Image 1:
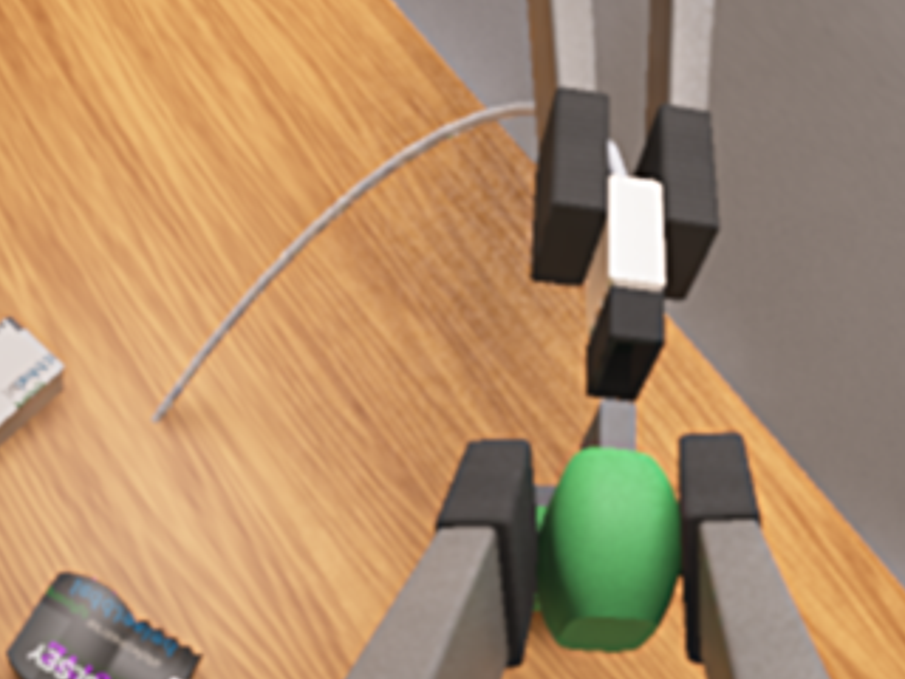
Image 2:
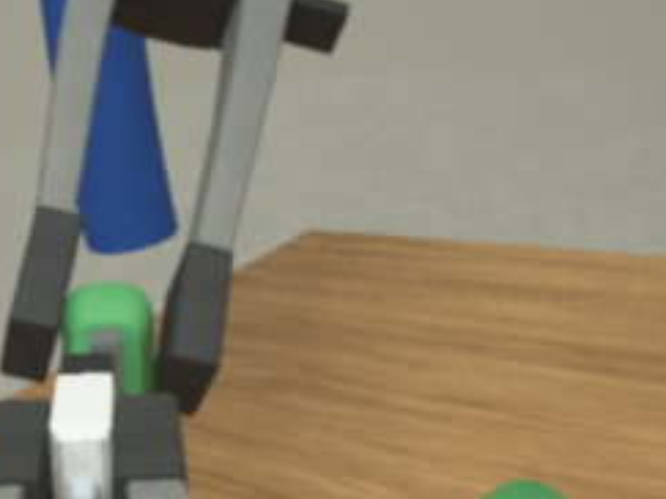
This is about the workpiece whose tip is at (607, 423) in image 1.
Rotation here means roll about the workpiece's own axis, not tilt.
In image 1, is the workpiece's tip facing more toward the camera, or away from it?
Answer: away
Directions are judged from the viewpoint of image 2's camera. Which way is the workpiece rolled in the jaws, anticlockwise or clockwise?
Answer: anticlockwise
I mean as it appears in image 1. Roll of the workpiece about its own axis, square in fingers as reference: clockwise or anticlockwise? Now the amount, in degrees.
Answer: 16° clockwise
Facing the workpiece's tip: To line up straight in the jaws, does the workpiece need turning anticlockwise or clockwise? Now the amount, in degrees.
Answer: 16° clockwise
